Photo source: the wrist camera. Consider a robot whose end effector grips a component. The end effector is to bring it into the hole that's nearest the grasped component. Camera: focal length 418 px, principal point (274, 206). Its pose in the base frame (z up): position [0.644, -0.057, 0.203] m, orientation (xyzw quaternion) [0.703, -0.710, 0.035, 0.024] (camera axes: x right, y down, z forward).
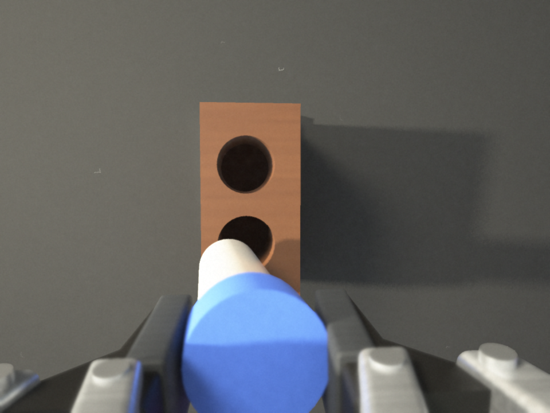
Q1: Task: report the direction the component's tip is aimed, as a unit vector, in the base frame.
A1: [0.07, 0.09, -0.99]

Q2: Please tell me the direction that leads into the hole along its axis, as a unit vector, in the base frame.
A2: [0.07, 0.00, -1.00]

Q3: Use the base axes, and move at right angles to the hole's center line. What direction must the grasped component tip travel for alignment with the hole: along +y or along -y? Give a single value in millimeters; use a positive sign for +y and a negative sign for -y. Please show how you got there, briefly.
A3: Move right ≈ 6.4 mm, along [0.00, -1.00, 0.00]
Move down in the image ≈ -6.5 mm, along [-1.00, 0.00, -0.07]
y: 6.4 × -1.0 + -6.5 × 0.0 = -6.4 mm
Final answer: -6.4

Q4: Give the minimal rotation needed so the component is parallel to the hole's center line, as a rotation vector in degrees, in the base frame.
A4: [-5, 0, 0]

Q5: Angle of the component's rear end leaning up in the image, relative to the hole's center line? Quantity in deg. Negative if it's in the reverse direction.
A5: 0

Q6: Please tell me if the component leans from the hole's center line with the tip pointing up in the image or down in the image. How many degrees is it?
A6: 0°

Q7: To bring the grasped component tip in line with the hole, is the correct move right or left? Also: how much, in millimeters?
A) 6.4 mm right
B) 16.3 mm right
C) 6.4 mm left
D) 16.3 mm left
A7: A

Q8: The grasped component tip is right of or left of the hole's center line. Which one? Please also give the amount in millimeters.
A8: 6.4 mm left

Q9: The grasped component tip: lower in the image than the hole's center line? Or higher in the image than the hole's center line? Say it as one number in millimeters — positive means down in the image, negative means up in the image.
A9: 6.5

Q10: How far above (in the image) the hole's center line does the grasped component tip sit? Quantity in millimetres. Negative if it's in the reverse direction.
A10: -6.5

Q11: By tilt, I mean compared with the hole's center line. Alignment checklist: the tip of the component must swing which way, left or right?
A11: right

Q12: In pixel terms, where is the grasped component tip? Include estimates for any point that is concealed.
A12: (228, 267)

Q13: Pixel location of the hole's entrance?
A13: (246, 244)

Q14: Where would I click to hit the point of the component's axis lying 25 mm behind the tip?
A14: (233, 283)

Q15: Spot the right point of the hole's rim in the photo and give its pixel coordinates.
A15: (274, 244)

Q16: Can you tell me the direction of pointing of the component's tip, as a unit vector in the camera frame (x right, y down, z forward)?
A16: [-0.17, -0.05, 0.98]

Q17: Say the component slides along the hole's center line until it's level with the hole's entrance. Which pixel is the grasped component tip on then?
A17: (229, 262)

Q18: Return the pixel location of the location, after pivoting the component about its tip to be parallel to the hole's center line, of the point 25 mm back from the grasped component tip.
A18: (226, 284)
